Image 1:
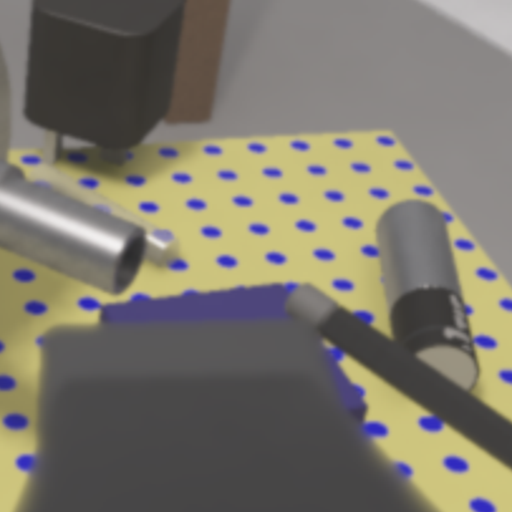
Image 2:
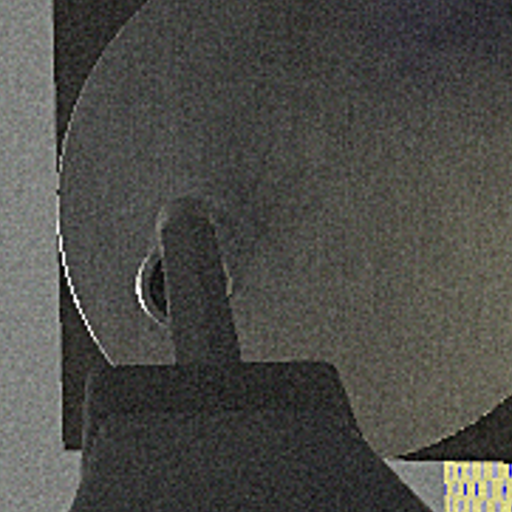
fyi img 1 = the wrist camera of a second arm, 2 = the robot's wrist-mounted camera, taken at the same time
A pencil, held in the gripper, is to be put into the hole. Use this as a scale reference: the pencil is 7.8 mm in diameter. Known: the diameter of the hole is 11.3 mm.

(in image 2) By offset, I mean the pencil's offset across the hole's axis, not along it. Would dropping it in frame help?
Yes
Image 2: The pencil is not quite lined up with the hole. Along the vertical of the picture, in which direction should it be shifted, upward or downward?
Downward
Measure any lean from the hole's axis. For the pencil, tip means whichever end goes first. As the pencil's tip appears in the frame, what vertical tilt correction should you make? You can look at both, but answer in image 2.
Tip tilted down
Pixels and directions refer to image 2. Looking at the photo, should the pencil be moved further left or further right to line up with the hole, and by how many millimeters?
Further left, 2.5 mm
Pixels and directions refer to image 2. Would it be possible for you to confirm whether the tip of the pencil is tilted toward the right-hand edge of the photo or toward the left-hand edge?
It is tilted toward the left-hand edge.
